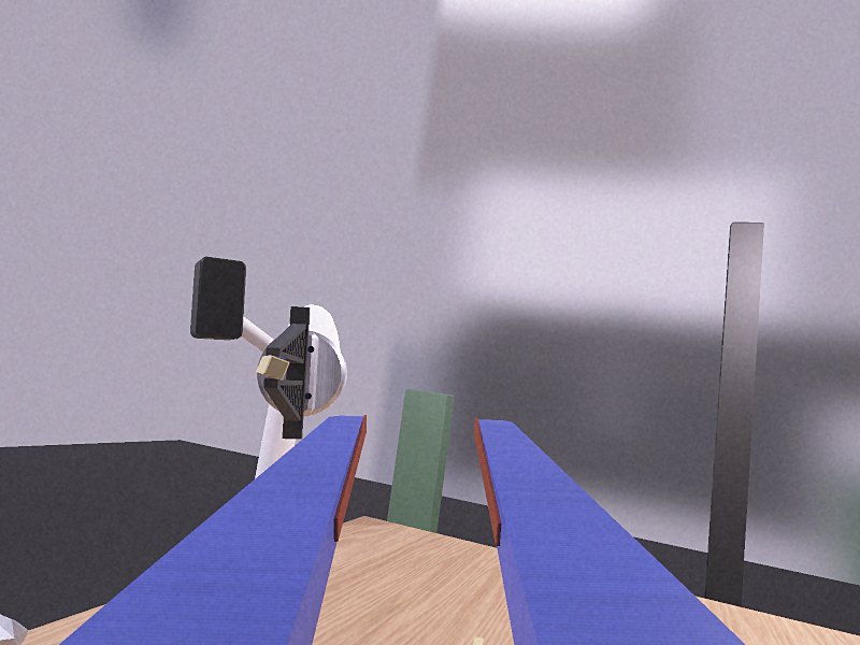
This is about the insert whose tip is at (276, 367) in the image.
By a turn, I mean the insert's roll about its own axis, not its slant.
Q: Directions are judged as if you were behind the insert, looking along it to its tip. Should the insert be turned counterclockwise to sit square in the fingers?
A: No
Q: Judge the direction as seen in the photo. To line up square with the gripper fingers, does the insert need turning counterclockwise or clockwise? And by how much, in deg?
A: Counterclockwise, 18 degrees
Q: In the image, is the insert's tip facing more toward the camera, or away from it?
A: Toward
